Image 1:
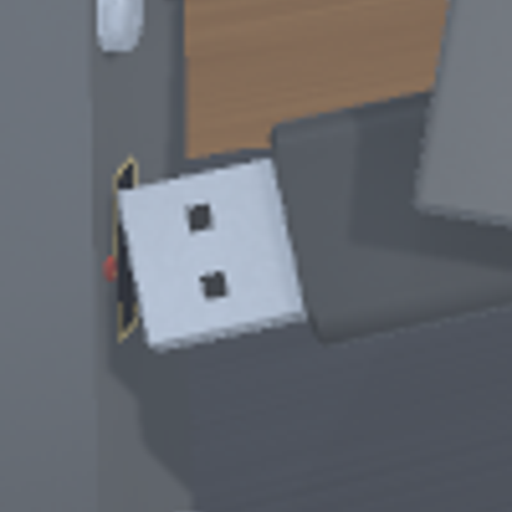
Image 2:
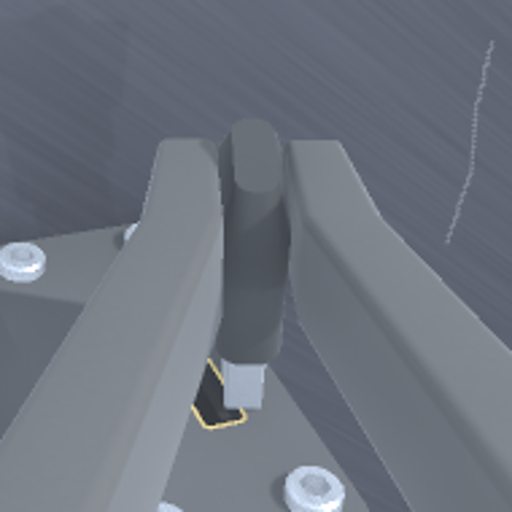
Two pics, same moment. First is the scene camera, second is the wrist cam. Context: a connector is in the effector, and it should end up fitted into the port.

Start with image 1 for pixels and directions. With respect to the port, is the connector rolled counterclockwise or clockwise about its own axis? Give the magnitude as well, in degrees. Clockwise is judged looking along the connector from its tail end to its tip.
Clockwise, 22 deg

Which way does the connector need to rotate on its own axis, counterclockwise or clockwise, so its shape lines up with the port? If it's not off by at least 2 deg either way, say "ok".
Counterclockwise

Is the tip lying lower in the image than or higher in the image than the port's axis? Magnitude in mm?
Lower, 1.7 mm

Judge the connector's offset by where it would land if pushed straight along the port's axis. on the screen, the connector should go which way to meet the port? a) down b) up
b

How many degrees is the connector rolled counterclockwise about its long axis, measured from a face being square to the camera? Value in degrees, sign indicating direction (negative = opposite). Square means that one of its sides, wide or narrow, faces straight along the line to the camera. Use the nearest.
-9

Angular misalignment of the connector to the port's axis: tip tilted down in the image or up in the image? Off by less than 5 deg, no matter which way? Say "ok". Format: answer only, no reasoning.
Down

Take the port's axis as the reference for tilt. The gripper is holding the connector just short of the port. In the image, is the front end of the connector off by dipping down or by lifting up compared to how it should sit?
down

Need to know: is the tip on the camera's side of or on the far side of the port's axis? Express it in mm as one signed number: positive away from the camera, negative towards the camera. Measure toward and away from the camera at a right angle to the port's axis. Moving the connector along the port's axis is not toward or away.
-4.7

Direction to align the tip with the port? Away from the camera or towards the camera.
Away

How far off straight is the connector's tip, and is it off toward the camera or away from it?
7°, toward the camera

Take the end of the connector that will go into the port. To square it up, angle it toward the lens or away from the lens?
Away from the lens
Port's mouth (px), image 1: (125, 249)
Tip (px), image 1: (135, 272)
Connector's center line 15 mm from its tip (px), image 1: (333, 228)
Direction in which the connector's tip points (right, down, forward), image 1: [-0.97, 0.22, -0.14]
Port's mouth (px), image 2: (204, 387)
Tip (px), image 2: (240, 365)
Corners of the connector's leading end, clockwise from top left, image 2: (220, 324), (255, 324), (261, 409), (224, 409)
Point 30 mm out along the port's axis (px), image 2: (231, 177)
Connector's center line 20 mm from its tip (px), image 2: (247, 261)
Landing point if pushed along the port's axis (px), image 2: (238, 378)
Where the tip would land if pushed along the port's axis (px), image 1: (109, 271)
